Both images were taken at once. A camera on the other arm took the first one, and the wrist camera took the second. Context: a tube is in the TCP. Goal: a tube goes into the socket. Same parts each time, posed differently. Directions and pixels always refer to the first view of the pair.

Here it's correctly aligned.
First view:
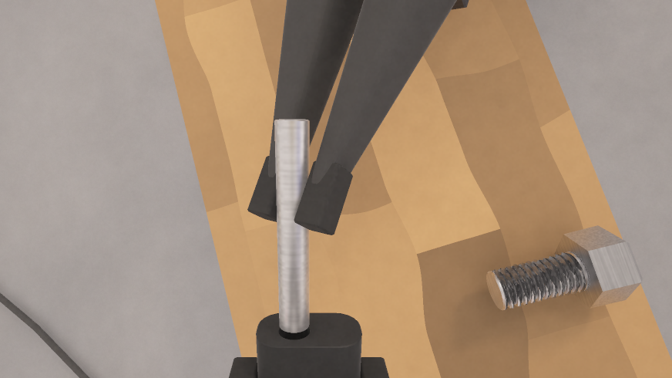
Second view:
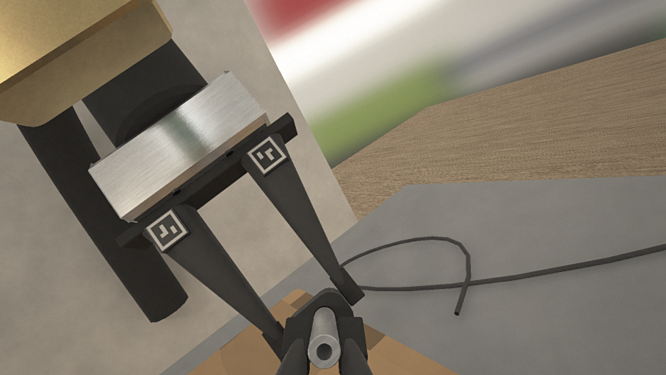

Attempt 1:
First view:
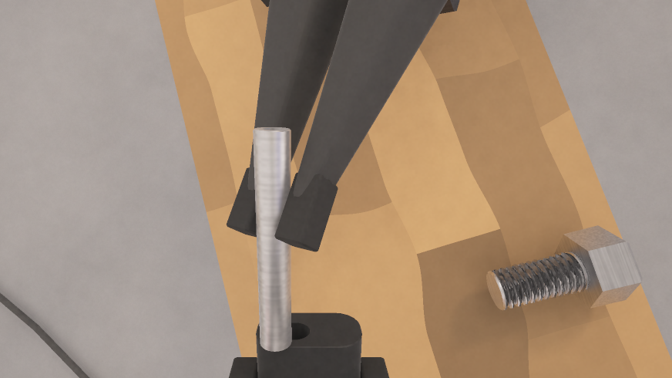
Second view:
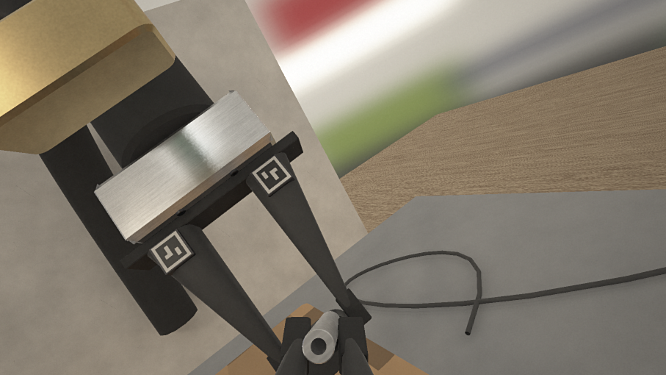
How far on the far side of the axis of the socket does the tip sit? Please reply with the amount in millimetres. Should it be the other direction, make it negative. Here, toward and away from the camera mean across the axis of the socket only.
-6.3
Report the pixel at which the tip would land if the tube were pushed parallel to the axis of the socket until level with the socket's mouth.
(275,342)
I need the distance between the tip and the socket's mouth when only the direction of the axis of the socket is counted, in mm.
0.4
